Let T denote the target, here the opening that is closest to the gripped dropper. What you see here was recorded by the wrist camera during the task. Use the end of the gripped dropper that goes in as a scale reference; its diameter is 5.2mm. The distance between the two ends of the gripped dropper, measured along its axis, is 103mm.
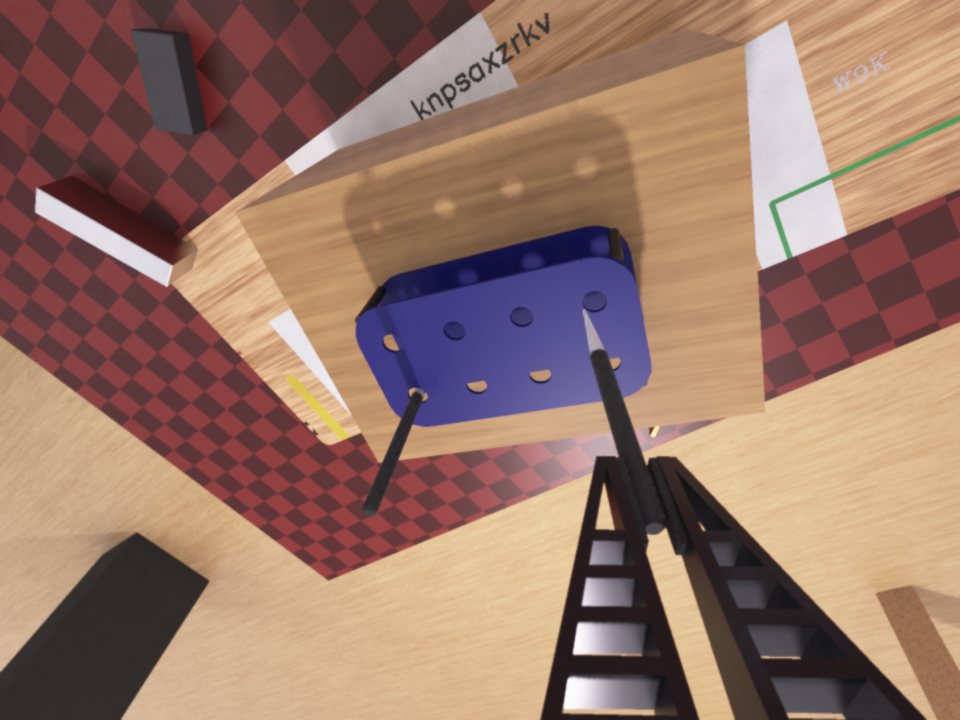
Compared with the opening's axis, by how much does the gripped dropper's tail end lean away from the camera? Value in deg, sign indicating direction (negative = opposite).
-2
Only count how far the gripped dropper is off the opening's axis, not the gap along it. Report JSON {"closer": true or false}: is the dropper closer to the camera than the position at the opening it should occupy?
{"closer": true}
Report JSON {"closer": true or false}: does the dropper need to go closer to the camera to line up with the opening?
{"closer": false}
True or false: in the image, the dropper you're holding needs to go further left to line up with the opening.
False
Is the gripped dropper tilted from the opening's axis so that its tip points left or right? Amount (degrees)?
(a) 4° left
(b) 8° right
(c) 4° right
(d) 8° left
d
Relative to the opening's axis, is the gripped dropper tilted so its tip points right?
no
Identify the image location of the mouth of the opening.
(594,301)
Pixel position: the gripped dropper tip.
(584,310)
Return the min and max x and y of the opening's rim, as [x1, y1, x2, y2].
[582, 291, 607, 312]
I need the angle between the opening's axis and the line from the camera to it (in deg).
28°
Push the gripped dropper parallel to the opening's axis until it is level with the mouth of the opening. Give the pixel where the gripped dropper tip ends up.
(584,296)
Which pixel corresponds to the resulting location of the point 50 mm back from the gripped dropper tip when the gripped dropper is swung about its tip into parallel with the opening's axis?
(584,390)
